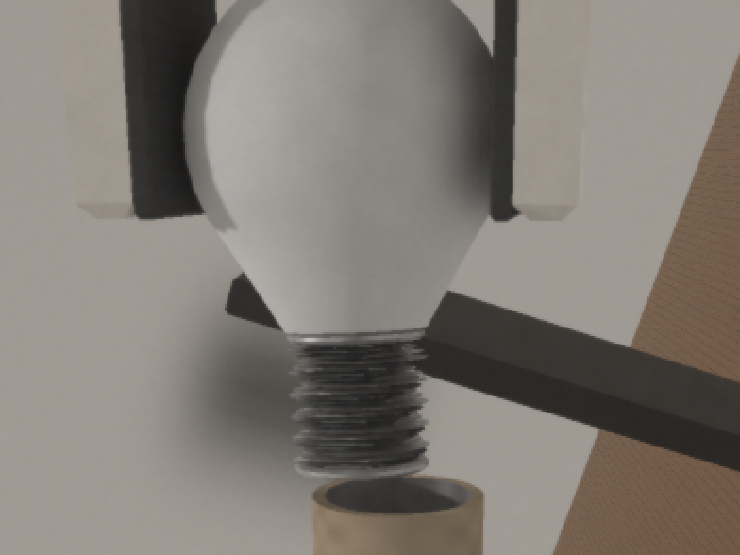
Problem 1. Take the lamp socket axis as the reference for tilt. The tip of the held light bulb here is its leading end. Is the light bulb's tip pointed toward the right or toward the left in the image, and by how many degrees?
Toward the right, 2°
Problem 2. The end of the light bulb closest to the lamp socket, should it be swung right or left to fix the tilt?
It should be swung left.
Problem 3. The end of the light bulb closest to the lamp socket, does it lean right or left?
It leans right.
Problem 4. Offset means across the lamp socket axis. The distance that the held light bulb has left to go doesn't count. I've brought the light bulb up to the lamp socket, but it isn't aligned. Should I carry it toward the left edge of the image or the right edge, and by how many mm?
The right edge, 3.7 mm
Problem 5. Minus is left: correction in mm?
3.7 mm
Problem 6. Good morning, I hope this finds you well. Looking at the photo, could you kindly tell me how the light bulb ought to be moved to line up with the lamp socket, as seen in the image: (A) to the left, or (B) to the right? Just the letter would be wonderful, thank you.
B
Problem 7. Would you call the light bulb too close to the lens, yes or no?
Yes
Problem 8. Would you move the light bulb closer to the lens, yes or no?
No
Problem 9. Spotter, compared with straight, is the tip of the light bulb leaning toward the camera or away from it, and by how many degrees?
Toward the camera, 4°
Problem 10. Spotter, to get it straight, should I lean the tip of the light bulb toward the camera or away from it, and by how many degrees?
Away from the camera, 4°
